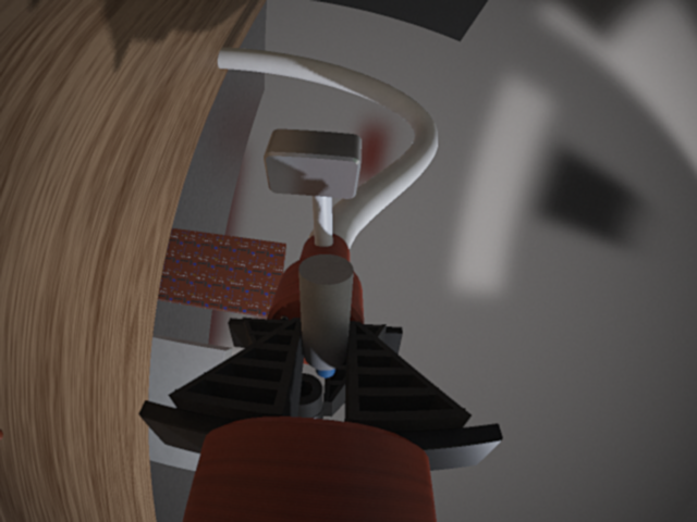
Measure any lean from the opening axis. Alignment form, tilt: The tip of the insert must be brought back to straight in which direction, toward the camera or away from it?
The tip must be brought back 2.7° toward the camera.
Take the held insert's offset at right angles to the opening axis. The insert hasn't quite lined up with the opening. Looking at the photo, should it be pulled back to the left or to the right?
It should be pulled back to the left.
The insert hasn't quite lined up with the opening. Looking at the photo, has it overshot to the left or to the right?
It has overshot to the right.
